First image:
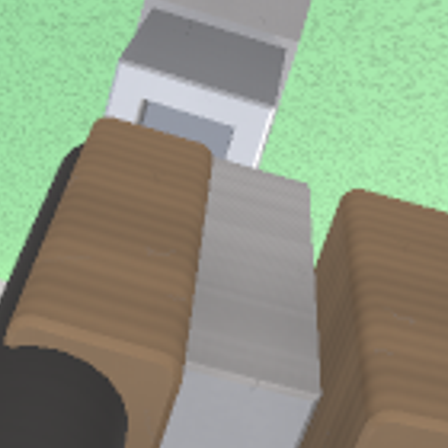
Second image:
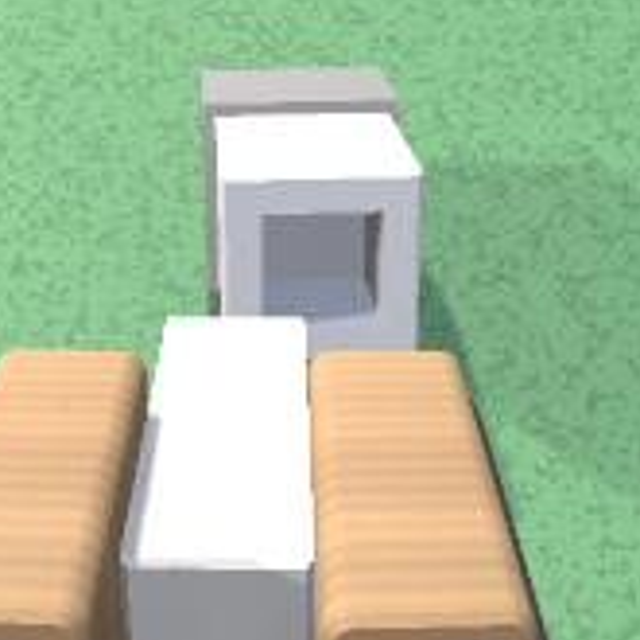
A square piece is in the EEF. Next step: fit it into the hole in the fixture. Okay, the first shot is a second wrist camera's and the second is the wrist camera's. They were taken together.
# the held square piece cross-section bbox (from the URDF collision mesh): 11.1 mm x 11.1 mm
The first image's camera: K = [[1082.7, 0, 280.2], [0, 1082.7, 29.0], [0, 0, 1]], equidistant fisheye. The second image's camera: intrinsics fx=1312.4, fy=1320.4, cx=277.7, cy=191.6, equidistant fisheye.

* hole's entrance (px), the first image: (175, 155)
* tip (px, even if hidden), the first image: (241, 213)
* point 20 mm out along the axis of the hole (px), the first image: (145, 232)
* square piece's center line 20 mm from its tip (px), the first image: (233, 317)
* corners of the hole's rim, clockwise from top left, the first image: (140, 97), (235, 127), (208, 211), (117, 183)
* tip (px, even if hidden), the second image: (236, 376)
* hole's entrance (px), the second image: (322, 271)
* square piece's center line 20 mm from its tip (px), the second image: (227, 498)
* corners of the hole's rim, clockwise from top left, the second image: (261, 215), (383, 211), (381, 324), (262, 329)
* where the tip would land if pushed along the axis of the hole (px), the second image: (230, 304)
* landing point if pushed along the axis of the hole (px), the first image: (253, 154)
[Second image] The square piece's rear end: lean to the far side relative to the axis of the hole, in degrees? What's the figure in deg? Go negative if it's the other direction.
-0.6
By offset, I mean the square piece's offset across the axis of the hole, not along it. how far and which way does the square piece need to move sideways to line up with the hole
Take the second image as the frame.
9.1 mm right
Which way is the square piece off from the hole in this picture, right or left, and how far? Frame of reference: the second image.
Left, 9.1 mm
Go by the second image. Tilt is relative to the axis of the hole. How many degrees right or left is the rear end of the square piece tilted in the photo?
3.6° left.
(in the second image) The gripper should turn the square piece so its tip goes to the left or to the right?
So the tip goes to the left.
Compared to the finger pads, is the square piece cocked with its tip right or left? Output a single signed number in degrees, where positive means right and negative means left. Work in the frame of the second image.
0.0
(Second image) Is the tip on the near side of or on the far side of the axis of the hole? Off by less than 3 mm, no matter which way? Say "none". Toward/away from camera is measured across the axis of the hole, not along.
none
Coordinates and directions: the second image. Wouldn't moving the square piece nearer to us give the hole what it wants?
Yes
